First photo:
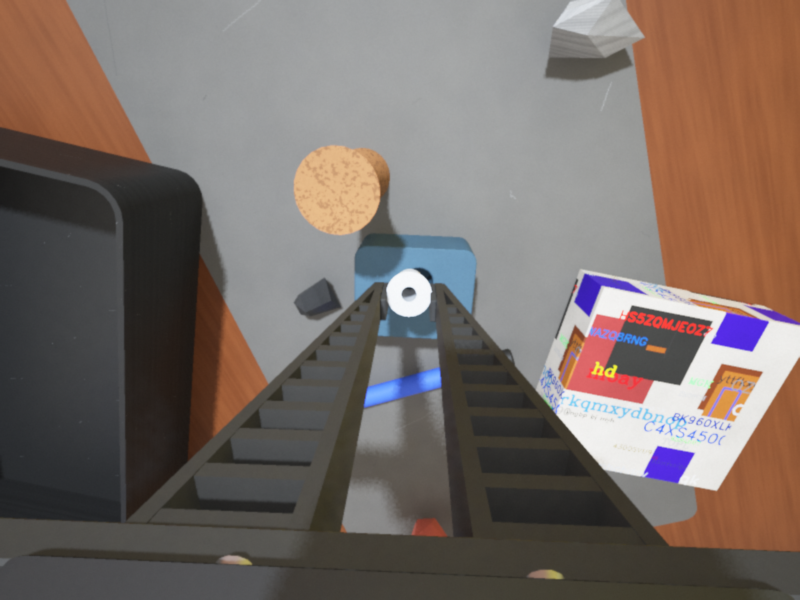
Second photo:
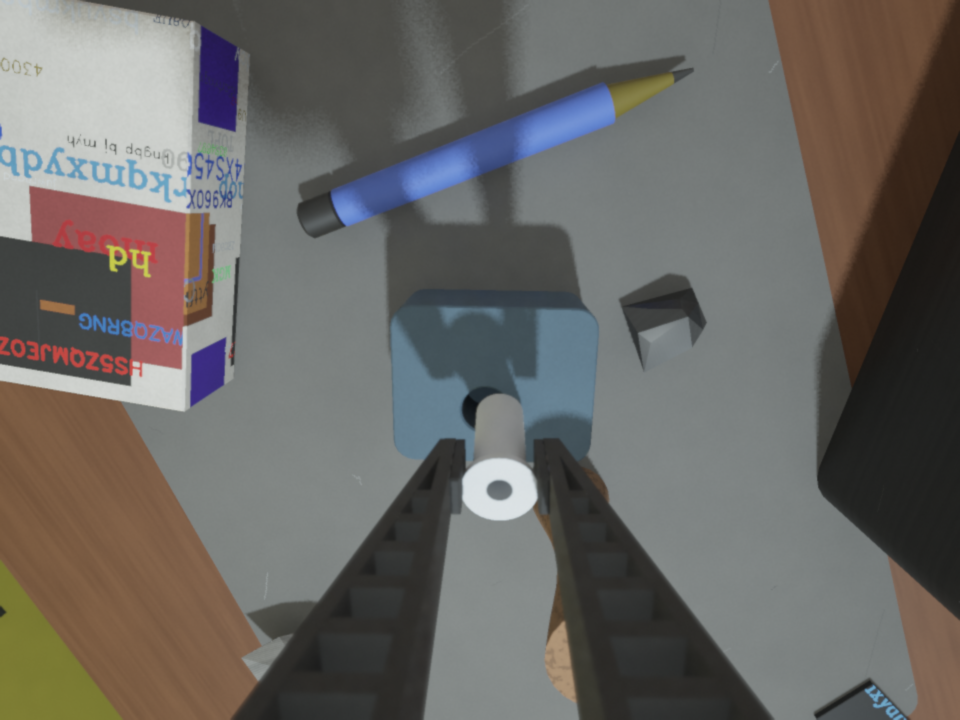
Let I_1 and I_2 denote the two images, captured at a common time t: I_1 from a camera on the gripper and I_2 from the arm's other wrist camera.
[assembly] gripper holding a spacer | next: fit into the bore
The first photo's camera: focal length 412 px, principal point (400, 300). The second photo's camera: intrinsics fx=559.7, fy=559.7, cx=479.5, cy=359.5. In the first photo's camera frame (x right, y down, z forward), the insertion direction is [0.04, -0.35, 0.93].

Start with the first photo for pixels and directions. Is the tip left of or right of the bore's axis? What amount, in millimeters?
4.0 mm left
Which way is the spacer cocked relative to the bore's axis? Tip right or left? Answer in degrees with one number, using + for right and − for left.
-0.3
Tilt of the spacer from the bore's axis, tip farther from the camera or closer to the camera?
farther
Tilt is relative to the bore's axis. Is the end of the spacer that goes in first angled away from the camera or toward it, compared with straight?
away
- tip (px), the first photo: (409, 282)
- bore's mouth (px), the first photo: (418, 281)
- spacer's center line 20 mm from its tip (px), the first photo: (409, 289)
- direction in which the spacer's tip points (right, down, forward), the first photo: [0.03, -0.18, 0.98]
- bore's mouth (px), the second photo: (484, 409)
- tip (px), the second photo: (499, 414)
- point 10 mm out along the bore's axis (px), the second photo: (483, 424)
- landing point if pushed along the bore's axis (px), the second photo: (499, 410)
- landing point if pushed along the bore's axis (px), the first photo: (409, 281)
